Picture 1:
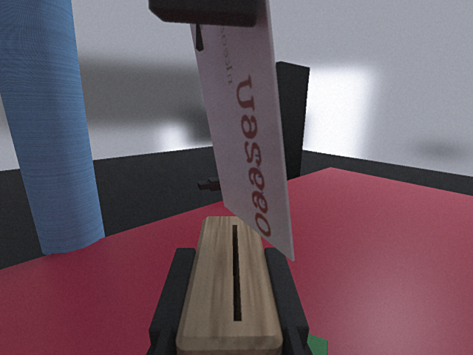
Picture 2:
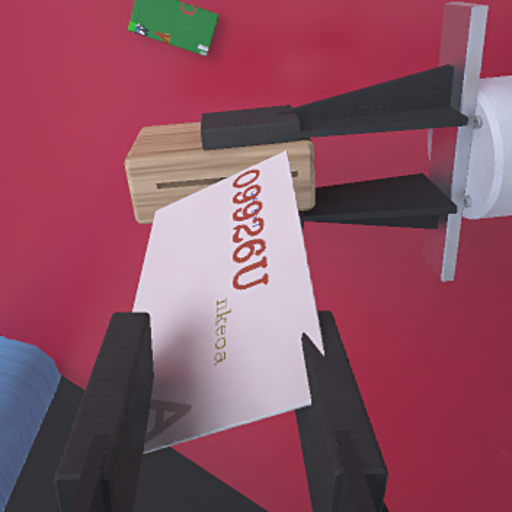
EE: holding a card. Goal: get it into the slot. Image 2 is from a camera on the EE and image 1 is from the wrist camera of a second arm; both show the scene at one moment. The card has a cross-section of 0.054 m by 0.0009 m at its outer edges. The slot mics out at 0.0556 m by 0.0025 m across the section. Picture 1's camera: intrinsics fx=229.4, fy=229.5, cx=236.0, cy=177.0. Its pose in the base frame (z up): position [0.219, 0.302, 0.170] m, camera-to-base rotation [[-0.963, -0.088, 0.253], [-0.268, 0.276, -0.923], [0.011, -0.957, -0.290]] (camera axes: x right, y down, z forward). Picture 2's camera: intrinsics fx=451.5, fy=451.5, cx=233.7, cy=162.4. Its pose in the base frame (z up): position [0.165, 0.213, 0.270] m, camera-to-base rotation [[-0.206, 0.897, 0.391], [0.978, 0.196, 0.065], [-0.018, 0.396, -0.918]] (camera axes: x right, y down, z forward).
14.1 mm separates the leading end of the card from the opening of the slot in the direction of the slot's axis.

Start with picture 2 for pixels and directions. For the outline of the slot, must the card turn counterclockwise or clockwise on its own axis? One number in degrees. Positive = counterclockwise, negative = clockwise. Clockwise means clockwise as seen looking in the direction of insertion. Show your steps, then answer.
Across its tip, its midline runs from (159, 210) to (283, 152)
Matched to the slot, that would run from (148, 187) to (290, 177)
So it's rolled about 24° counterclockwise
So: -24
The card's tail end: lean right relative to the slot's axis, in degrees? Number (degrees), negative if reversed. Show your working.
Tip at (218, 182)
50 mm back along its center line: (213, 292)
If it were straight, that would be at (216, 267)
The difference has a component of 2.8 px left
At about 3.84 px/mm, that's 2.8 / 3.84 = 0.7 mm
Its tail end leans asin(0.7 / 50) = 1° that way, so its tip points right
So: -1
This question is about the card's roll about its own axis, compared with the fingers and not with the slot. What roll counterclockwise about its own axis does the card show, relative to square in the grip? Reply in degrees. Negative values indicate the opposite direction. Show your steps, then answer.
Across its tip, its midline runs from (159, 210) to (283, 152)
Square in the fingers, that would run from (147, 181) to (290, 183)
So it's rolled about 30° counterclockwise
So: 30
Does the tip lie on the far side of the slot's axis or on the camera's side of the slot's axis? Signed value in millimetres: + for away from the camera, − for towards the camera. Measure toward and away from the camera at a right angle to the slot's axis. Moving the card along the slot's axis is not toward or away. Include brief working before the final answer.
Picture 2: tip at (218, 182), slot at (227, 180)
Picture 1: tip at (250, 226), slot at (235, 259)
Let g be the gap along the axis, d the offset away from picture 2's camera, and s the offset to the right in picture 2
s ≈ -3.2 mm
In picture 2 it looks 0.9 mm out along the axis: 0.43 g + 0.9 d + 0.02 s = 0.9
In picture 1 it looks 12.7 mm out along the axis: 0.78 g + 0.05 d - 0.62 s = 12.7
Solving: g = 14.1 mm, d = -5.7 mm
So: -5.7
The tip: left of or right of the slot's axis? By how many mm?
3.2 mm left
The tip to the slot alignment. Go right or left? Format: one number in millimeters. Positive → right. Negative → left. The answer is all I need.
3.2
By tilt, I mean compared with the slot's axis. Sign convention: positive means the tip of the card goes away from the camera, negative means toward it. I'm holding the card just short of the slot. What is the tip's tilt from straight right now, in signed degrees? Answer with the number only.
-10
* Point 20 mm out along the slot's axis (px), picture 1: (236, 216)
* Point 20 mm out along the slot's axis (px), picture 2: (227, 204)
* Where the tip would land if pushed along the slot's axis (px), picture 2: (219, 166)
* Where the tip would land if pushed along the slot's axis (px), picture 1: (249, 255)
